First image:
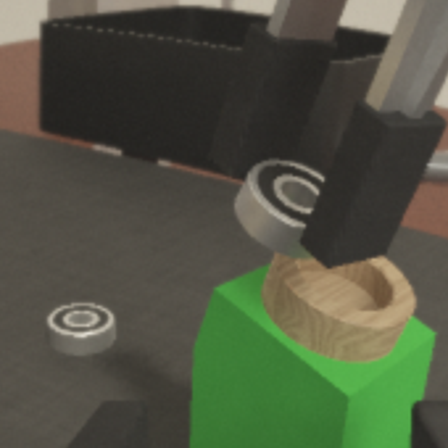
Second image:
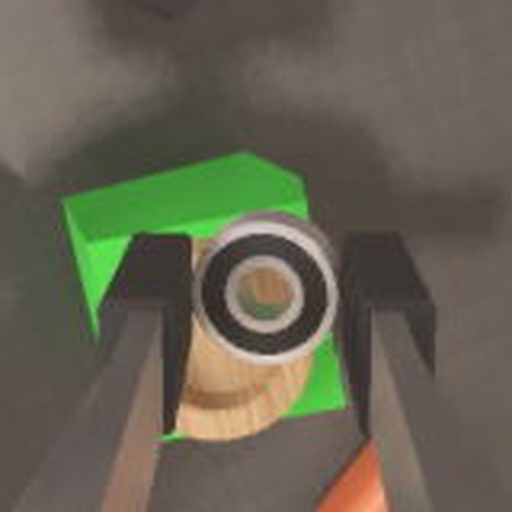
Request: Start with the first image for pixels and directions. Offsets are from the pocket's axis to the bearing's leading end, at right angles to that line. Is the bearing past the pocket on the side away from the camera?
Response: No
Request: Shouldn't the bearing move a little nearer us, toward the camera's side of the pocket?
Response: No
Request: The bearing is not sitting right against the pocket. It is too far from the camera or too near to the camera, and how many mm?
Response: Too near to the camera, by 7.4 mm.
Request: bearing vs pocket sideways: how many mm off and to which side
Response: 17.0 mm, left
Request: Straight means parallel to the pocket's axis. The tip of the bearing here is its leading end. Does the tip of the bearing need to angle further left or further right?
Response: Further right
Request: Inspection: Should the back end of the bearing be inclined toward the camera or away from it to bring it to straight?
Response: The back end should be inclined 5° away from the camera.
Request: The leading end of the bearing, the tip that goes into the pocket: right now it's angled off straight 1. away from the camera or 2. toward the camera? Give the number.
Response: 1
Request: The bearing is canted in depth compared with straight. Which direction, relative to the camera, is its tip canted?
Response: Away from the camera
